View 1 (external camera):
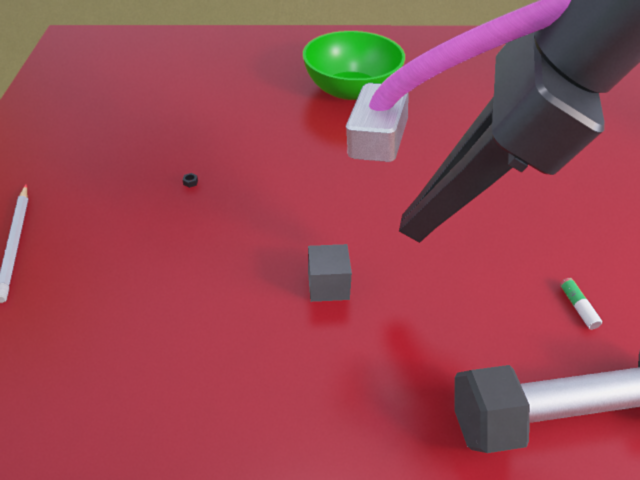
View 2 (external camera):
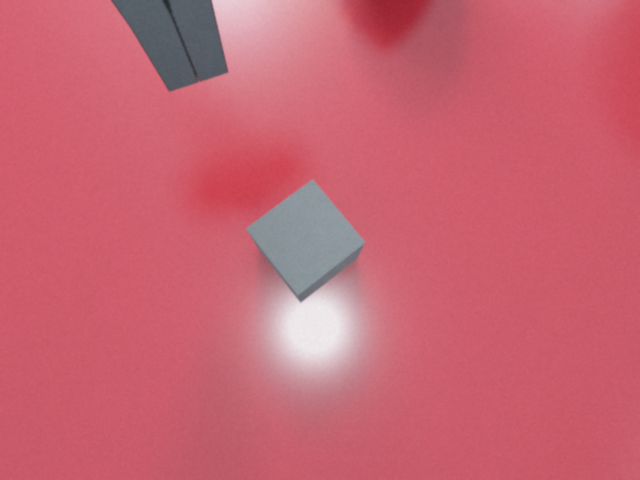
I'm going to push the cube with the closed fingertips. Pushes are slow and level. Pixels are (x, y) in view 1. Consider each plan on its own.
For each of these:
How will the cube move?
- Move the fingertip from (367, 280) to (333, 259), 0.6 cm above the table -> It slides, and turns counterclockwise by about 40° (seen from above).
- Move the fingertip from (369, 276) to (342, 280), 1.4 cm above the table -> It slides, and turns clockwise by about 20° (seen from above).
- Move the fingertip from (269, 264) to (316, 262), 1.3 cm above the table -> It slides, and turns clockwise by about 20° (seen from above).
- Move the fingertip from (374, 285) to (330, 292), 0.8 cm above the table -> It slides, and turns clockwise by about 35° (seen from above).
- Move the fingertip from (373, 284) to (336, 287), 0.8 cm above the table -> It slides, and turns clockwise by about 20° (seen from above).
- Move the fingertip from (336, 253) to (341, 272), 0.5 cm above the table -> It slides, and turns clockwise by about 40° (seen from above).
